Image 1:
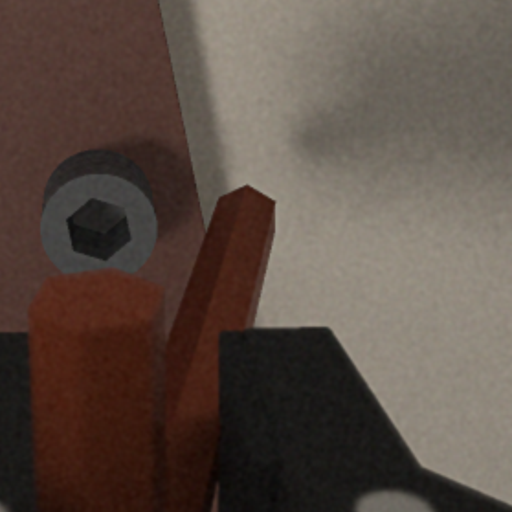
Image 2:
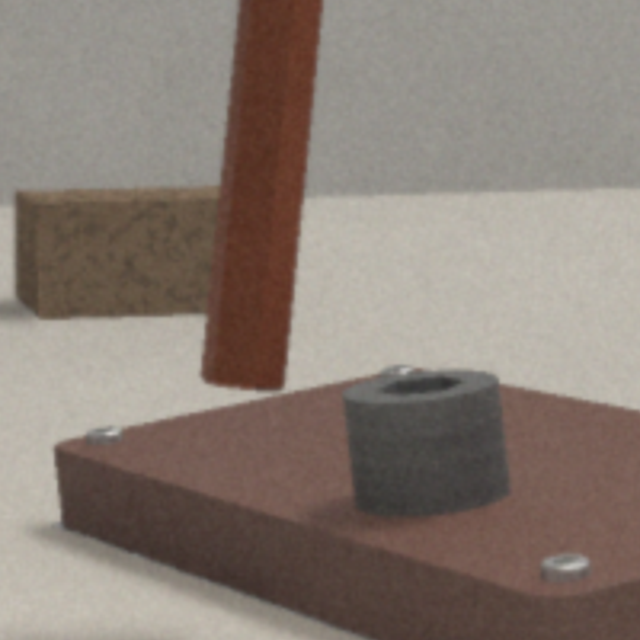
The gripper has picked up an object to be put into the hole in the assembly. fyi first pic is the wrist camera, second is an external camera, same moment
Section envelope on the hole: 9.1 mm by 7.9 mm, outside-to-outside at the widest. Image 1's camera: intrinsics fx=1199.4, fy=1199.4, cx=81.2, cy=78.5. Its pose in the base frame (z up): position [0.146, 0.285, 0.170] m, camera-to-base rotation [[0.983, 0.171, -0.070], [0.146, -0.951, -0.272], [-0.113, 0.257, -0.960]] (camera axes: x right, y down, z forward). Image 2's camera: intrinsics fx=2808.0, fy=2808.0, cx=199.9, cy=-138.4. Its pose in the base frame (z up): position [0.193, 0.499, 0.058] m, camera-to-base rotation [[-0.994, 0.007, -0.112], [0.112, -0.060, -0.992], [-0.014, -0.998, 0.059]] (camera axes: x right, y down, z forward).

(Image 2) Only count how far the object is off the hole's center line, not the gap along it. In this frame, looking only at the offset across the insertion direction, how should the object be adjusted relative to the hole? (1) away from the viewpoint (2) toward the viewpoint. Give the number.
1

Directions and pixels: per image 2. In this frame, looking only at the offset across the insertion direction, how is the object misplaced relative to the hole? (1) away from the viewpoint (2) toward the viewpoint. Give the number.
2

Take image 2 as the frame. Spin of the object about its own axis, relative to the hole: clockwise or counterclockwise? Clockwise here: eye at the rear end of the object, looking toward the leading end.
Clockwise

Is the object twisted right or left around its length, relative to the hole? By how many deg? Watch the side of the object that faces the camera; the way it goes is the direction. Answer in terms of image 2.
Left, 11°

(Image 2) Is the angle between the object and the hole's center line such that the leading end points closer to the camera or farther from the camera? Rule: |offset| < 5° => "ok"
Closer

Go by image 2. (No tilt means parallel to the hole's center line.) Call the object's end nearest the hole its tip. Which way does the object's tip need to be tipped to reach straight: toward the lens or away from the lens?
Away from the lens, by 7°.

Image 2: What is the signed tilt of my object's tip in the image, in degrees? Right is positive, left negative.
-12°

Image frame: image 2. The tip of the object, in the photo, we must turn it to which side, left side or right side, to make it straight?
right
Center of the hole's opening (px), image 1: [98, 229]
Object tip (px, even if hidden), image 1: [247, 213]
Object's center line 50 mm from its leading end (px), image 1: [184, 426]
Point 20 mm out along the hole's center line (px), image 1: [100, 291]
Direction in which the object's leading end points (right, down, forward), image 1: [0.24, -0.28, 0.93]
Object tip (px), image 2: [241, 387]
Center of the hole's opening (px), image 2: [420, 385]
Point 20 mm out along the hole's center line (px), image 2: [397, 185]
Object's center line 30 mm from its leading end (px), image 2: [273, 76]
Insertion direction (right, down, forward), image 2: [0.11, 0.99, -0.01]
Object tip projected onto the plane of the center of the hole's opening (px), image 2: [245, 422]
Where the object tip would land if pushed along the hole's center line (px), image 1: [244, 204]

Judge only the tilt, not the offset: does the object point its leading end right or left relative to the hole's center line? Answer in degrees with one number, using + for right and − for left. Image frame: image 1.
14

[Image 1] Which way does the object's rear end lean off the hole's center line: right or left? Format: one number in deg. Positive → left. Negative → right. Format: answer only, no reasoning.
14
